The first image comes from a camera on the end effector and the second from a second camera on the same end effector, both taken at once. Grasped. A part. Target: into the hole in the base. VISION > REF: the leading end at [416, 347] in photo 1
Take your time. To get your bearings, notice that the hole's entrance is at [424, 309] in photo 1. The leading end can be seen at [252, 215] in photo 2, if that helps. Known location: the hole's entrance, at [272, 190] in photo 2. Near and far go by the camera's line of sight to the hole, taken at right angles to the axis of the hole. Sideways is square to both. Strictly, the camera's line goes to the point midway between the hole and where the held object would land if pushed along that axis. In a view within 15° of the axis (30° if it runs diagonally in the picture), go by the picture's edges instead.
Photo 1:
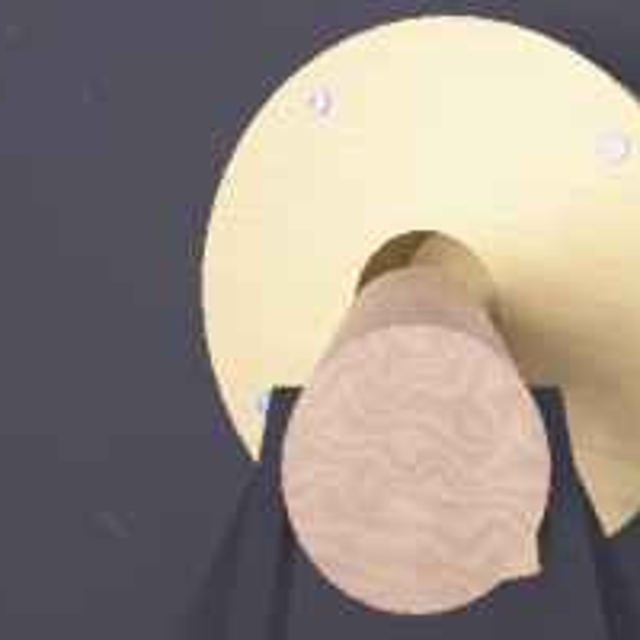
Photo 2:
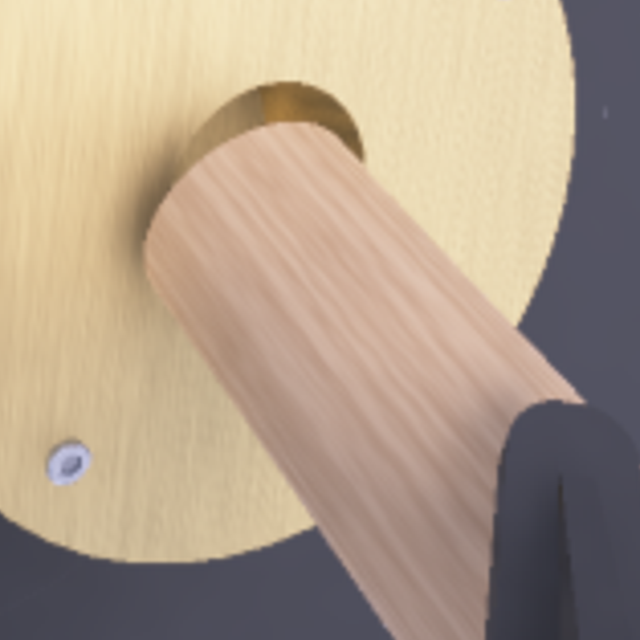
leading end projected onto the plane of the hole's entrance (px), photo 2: [231, 203]
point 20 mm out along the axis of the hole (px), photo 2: [368, 243]
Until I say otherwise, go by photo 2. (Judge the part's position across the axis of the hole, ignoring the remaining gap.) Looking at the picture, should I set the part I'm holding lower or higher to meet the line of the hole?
higher
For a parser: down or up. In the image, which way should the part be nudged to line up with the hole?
up
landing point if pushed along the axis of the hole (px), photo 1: [425, 343]
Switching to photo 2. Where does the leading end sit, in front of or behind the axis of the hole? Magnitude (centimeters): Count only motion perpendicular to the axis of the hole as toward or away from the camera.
0.4 cm in front
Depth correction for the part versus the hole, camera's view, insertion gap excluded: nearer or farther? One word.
farther
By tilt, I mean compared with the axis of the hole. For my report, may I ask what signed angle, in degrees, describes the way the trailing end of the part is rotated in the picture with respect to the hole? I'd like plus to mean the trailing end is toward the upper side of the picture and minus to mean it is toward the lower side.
-16°
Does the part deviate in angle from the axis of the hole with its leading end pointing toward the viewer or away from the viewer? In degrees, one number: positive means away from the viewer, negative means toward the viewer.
-14
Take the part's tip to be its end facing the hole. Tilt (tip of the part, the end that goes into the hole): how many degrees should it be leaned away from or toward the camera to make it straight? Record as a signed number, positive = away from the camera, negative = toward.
14°
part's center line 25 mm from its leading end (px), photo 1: [416, 378]
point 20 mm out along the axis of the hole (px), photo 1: [380, 325]
